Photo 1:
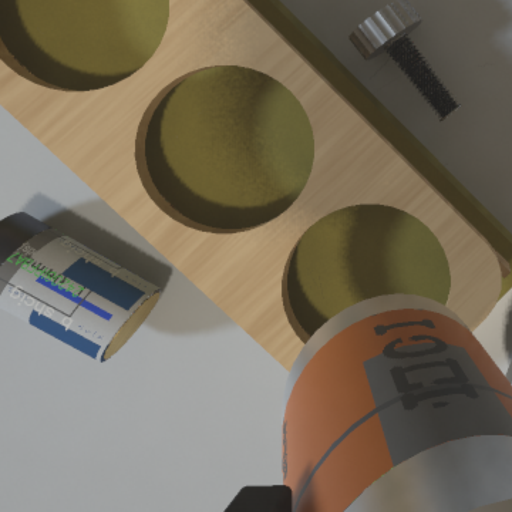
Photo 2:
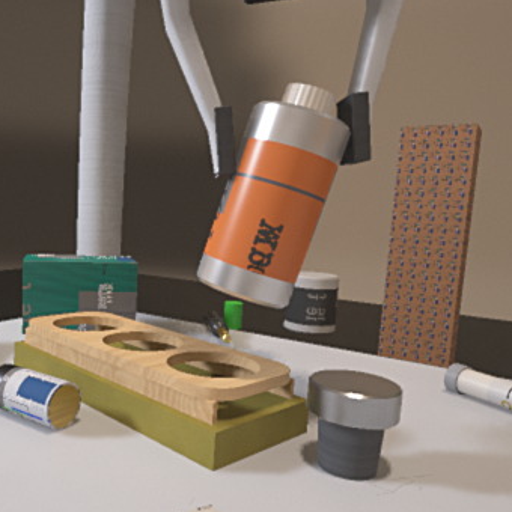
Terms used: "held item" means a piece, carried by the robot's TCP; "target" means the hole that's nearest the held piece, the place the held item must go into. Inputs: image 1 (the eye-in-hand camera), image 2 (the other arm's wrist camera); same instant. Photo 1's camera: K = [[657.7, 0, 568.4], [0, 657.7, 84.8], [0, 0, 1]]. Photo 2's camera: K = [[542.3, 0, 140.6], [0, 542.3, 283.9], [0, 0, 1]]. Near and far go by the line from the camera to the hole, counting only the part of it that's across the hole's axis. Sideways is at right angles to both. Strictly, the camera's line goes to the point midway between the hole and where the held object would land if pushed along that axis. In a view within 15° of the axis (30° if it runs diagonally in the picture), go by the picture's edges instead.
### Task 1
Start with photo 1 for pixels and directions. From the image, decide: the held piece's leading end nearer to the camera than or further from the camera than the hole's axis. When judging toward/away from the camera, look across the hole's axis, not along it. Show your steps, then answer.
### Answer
Photo 1: leading end at [386, 387], hole at [367, 285]
Photo 2: leading end at [240, 292], hole at [212, 363]
Let g be the gap along the axis, d the offset away from photo 1's camera, and s the offset to the right in photo 1
s ≈ 14.9 mm
In photo 1 it looks 20.0 mm out along the axis: 0.32 g + 0.94 d - 0.1 s = 20.0
In photo 2 it looks 37.1 mm out along the axis: 0.96 g - 0.26 d - 0.08 s = 37.1
Solving: g = 42.2 mm, d = 8.5 mm
So: further
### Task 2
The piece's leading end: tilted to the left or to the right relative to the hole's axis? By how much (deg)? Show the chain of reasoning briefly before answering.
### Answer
Leading end at [386, 387]
30 mm back along its center line: [408, 449]
If it were straight, that would be at [367, 454]
The difference has a component of 36.4 px to the right
At about 4.81 px/mm, that's 36.4 / 4.81 = 7.6 mm
Its tail end leans asin(7.6 / 30) = 15° that way, so its leading end points to the left
So: 15° left
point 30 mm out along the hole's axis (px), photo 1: [349, 320]
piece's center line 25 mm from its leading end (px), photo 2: [256, 246]
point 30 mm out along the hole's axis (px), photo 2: [215, 309]
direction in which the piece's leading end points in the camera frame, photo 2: [-0.30, 0.94, 0.16]
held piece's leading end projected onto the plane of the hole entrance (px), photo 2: [235, 371]
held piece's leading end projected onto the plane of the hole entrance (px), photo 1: [403, 325]
